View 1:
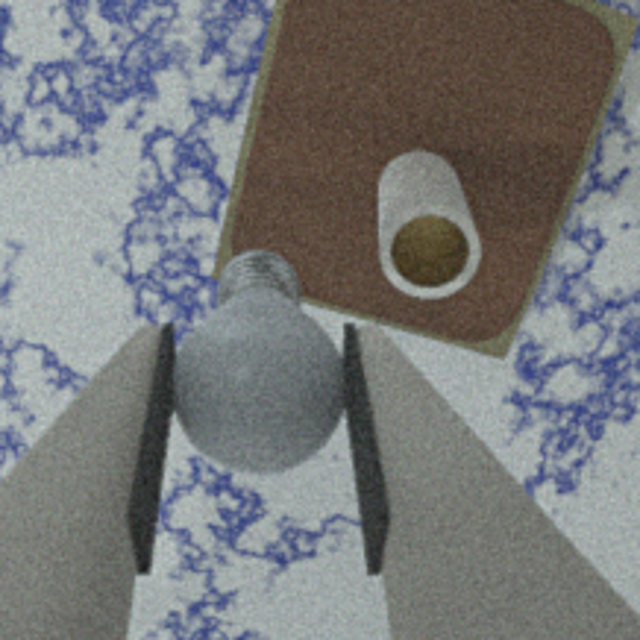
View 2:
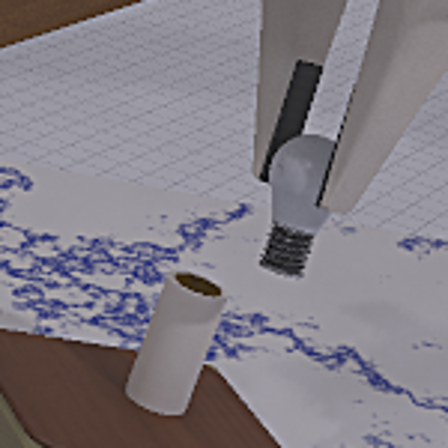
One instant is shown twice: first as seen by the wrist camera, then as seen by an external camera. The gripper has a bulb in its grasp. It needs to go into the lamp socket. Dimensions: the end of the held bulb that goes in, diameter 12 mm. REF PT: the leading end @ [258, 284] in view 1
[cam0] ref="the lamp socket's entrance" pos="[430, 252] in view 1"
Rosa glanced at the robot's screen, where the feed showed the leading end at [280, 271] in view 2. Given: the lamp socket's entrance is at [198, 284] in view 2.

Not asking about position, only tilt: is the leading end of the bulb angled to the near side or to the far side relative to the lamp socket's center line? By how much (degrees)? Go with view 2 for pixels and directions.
8.8 degrees to the near side

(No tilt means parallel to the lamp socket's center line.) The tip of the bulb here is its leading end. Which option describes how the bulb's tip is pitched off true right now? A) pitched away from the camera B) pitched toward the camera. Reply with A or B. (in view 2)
B

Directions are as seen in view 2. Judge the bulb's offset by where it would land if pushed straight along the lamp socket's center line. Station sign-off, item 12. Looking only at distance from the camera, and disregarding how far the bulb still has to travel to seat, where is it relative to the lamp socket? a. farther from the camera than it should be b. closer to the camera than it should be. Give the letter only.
b

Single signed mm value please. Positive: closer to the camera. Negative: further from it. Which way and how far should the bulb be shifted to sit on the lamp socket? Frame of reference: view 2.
-19

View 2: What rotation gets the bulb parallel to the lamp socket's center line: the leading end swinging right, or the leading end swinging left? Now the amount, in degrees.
2.8 degrees left

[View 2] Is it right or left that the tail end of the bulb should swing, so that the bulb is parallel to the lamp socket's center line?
Right
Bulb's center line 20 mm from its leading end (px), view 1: [258, 362]
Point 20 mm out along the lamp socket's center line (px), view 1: [438, 305]
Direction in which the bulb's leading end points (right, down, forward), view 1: [0.00, -0.57, 0.82]
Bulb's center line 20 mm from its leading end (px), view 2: [304, 195]
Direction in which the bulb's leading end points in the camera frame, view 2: [-0.29, 0.95, 0.11]
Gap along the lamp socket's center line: 17 mm
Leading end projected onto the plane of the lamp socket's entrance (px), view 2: [256, 332]
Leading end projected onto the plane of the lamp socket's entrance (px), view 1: [273, 240]
